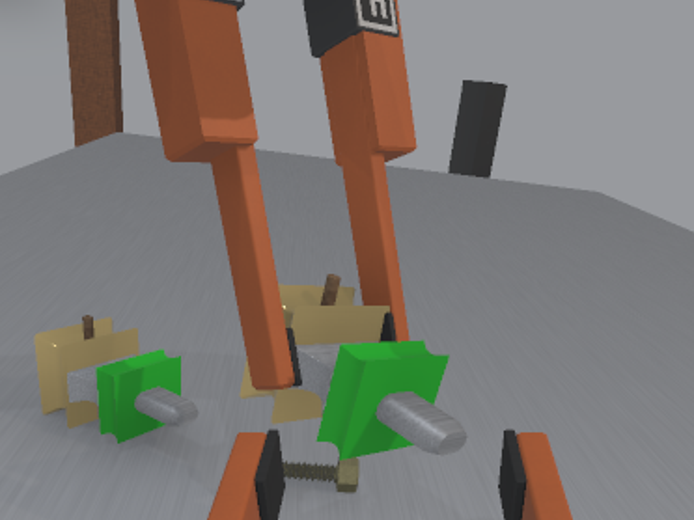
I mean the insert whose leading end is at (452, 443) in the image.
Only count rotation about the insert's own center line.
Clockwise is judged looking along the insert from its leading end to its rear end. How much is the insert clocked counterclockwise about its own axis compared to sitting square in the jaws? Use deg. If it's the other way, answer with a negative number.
-7

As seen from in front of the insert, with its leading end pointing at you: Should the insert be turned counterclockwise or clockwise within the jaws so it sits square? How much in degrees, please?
counterclockwise, 7°
